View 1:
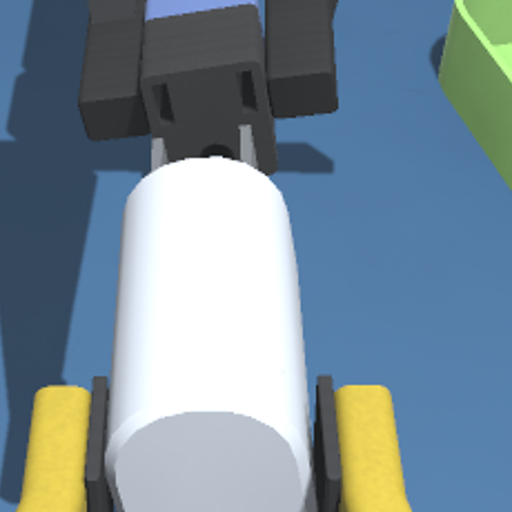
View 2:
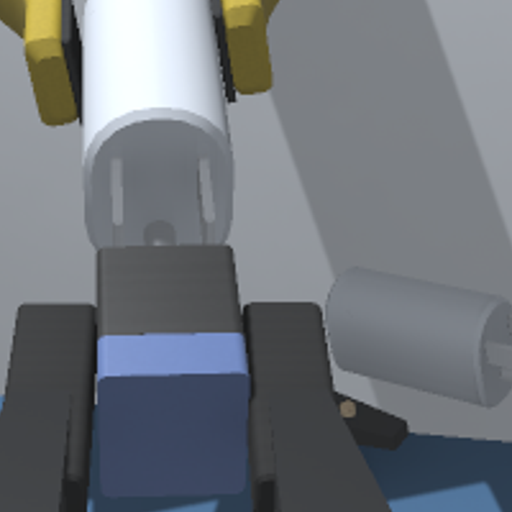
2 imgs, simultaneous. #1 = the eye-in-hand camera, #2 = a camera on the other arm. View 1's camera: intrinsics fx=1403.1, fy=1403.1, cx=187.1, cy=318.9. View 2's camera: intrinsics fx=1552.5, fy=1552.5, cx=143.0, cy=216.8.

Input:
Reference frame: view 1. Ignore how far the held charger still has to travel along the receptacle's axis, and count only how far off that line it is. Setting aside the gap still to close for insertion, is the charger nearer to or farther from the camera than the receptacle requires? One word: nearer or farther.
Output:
farther
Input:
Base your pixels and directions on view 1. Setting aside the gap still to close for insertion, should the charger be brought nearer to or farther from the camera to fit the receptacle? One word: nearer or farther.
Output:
nearer
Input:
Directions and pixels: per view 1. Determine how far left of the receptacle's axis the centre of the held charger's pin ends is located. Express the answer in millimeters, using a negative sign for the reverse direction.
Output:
0.0
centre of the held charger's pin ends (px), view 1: (210, 177)
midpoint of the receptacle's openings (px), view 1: (210, 127)
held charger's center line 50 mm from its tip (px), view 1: (212, 414)
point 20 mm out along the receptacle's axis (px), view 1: (211, 204)
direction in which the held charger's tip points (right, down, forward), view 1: [0.01, -0.64, 0.76]
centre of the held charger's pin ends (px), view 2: (163, 268)
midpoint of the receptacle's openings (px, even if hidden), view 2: (164, 305)
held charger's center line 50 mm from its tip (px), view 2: (151, 84)
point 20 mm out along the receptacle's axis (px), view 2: (158, 218)
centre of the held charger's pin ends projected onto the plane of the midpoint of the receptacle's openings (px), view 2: (167, 316)
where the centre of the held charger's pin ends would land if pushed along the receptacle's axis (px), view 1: (210, 138)
